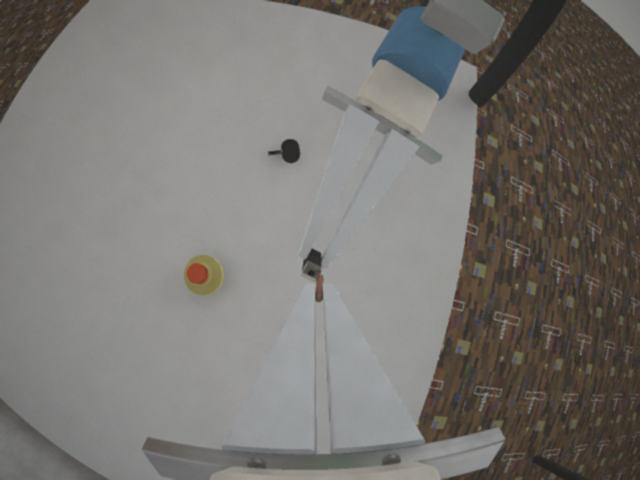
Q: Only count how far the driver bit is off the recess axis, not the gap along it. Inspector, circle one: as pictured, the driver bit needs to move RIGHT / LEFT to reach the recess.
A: Left
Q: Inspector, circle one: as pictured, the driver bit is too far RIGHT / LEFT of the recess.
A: Right
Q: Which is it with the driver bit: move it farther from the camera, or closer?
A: Move it closer to the camera, 2.1 mm.
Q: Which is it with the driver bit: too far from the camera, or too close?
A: Too far from the camera, 2.1 mm.
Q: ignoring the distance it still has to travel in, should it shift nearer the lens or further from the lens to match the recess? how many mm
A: nearer the lens, 2.1 mm
